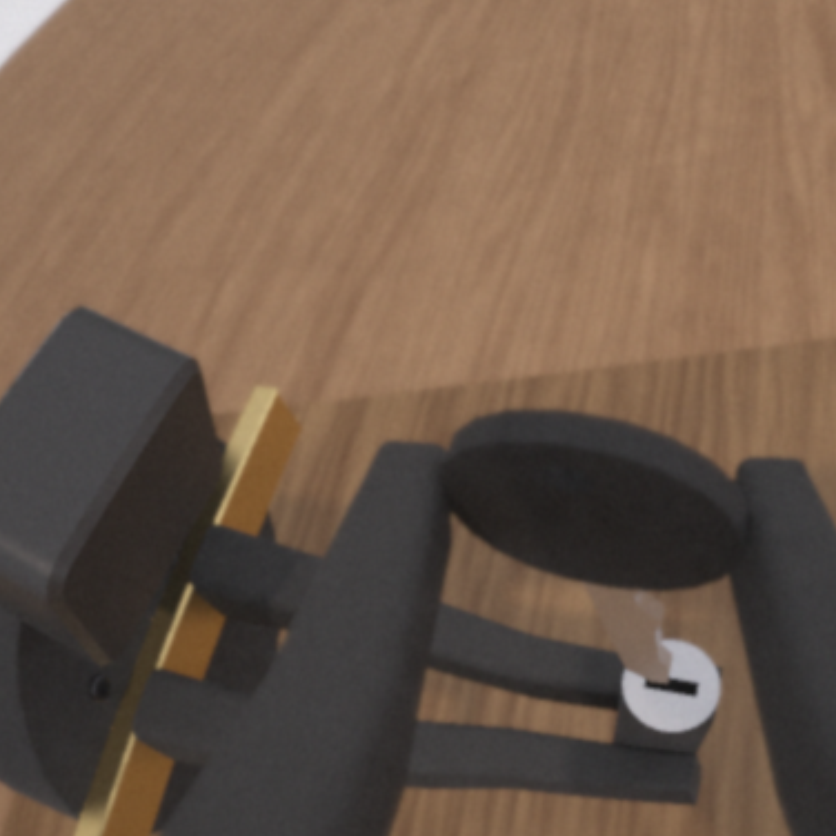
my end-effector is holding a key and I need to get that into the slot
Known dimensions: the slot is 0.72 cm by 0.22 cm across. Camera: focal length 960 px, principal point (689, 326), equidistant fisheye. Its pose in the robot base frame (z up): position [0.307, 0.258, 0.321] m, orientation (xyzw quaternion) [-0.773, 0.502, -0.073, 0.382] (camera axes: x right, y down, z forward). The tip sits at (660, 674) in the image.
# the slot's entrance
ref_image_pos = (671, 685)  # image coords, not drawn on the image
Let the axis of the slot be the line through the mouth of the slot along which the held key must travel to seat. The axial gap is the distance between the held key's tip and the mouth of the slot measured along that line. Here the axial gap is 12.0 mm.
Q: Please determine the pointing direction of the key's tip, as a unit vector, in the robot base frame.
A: [-0.02, 0.18, -0.98]

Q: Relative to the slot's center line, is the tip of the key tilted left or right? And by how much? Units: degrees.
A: right, 12°

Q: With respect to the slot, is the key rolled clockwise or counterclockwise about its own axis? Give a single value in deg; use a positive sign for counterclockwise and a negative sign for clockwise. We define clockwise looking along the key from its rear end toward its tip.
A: -1

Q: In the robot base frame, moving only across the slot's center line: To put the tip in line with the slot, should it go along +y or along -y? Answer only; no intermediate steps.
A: -y

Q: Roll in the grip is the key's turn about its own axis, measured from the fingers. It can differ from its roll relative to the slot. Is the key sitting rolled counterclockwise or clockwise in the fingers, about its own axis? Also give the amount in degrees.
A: clockwise, 12°

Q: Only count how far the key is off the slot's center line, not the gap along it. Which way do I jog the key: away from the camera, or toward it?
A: away

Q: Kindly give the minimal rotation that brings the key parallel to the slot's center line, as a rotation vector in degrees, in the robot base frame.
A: [11, 5, 1]
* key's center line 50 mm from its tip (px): (572, 462)
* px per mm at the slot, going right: 7.5
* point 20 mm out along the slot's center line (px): (688, 634)
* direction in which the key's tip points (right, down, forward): [0.11, 0.63, 0.77]
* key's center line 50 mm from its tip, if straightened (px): (717, 470)
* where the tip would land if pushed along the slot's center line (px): (652, 702)
